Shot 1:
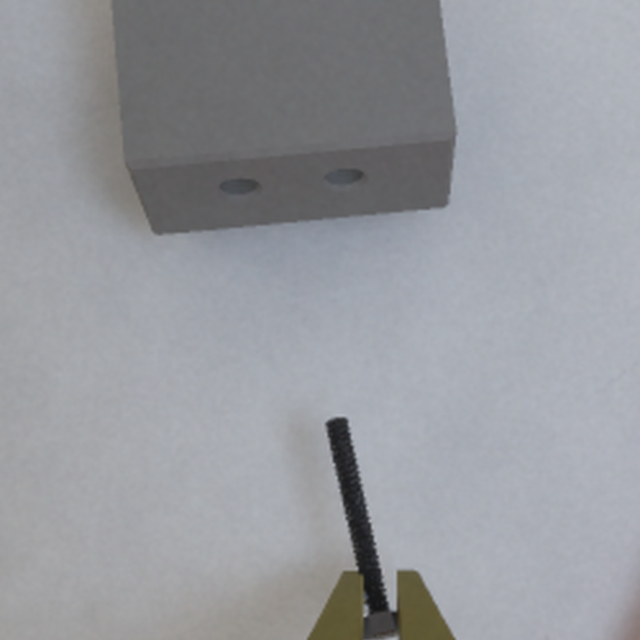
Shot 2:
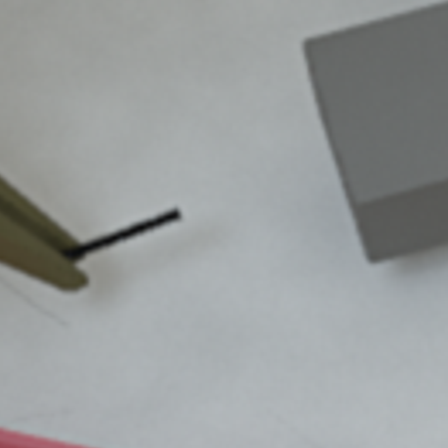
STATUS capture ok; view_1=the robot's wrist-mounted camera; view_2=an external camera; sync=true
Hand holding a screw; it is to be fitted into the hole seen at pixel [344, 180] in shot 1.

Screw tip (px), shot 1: (336, 420)
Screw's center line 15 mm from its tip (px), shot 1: (363, 540)
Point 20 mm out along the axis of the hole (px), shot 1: (362, 337)
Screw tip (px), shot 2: (180, 213)
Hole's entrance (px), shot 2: (341, 173)
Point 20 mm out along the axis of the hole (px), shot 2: (229, 204)
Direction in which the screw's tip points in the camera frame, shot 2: [0.91, -0.37, 0.20]
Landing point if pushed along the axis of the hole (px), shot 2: (338, 169)
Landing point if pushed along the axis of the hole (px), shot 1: (312, 199)
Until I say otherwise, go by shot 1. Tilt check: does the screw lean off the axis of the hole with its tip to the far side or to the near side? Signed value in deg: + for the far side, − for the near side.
0
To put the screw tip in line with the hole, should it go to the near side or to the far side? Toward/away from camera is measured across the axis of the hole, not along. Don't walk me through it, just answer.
Near side
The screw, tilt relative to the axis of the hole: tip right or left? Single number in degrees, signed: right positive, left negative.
-6
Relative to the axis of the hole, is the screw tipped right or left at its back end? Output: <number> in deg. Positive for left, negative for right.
-6
